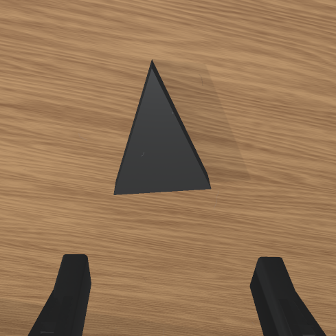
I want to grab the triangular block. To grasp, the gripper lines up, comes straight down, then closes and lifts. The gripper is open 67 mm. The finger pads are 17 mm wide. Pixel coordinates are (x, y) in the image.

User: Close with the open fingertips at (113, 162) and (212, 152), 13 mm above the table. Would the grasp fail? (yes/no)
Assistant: no
